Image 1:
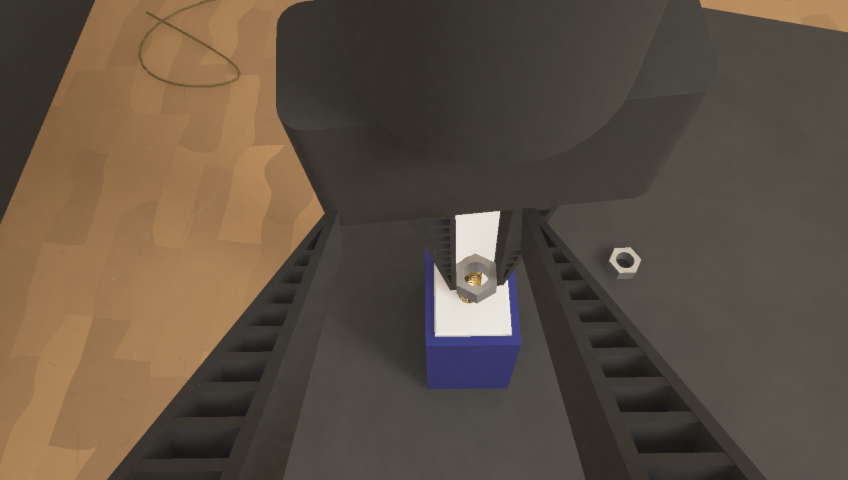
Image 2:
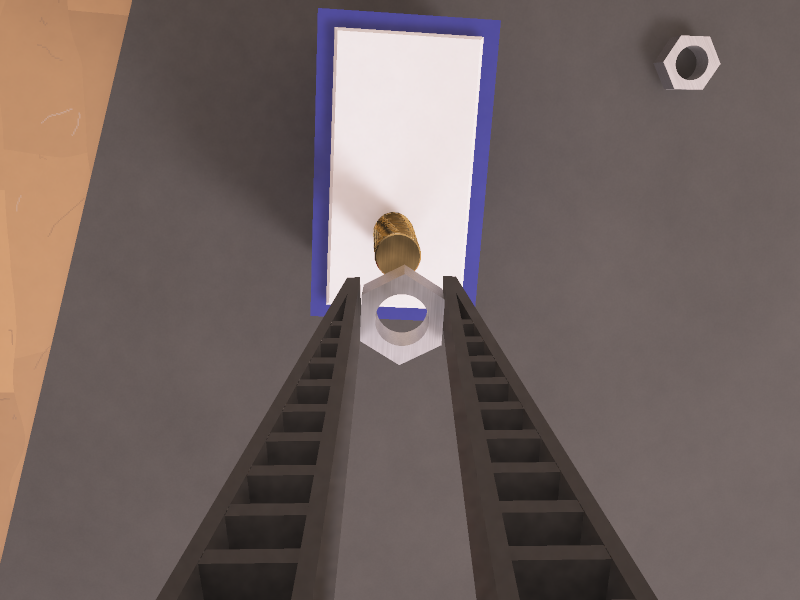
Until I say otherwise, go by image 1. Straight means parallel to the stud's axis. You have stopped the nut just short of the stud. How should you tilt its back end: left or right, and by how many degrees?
Right, 2°
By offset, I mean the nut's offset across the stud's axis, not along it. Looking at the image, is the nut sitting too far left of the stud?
No
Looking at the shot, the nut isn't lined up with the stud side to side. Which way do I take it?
Left
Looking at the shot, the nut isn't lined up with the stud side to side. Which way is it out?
Right
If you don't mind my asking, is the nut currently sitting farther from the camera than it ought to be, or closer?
closer
